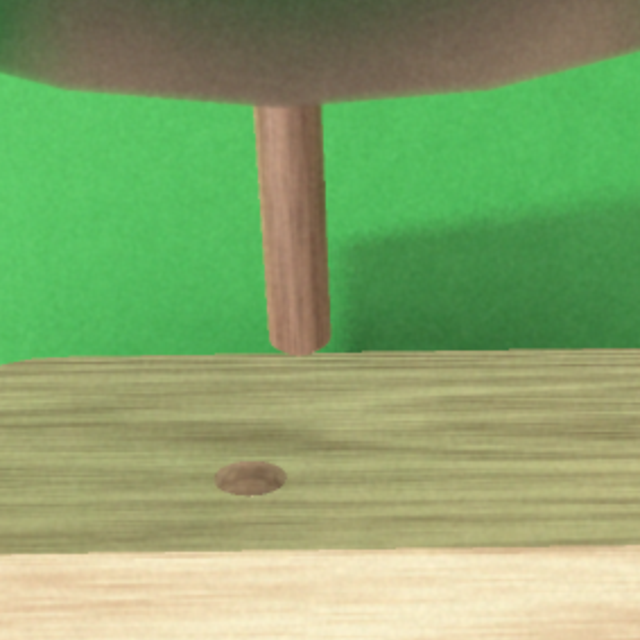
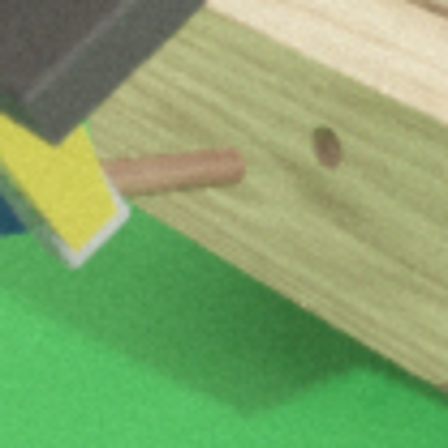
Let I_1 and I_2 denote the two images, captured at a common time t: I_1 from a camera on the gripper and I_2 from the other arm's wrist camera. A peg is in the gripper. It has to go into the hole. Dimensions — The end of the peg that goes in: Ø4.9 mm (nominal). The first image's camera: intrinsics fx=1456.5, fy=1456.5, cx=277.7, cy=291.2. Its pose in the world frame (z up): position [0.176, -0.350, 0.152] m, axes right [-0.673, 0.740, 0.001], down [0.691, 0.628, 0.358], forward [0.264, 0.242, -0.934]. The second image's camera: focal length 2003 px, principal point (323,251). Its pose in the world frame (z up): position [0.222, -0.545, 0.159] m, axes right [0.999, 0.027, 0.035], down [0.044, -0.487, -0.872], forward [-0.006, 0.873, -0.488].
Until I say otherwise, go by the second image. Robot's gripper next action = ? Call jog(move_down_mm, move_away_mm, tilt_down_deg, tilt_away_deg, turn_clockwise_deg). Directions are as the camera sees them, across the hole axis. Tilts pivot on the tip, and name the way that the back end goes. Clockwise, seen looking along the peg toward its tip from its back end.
jog(1.8, -4.0, 10, 9, 0)
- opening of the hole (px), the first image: (250,477)
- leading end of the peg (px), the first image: (300,341)
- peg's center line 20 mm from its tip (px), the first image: (288,116)
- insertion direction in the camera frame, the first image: [0.02, 0.93, 0.36]
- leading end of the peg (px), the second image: (235,166)
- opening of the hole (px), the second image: (326,147)
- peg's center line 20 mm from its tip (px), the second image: (113,179)
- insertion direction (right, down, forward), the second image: [0.75, -0.30, 0.59]
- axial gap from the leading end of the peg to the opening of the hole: 11.8 mm
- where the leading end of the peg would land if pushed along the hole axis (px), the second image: (304,141)
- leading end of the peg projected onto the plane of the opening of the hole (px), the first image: (301,473)

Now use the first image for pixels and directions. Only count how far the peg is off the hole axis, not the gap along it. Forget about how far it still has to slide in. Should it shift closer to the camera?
Yes
